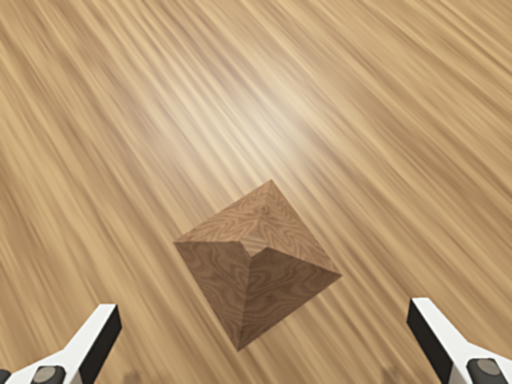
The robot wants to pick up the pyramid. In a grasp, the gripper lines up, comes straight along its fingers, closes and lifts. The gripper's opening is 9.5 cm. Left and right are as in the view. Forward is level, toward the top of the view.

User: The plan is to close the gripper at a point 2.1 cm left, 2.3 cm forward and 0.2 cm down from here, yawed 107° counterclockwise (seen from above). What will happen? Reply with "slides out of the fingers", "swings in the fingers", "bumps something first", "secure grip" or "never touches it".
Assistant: never touches it
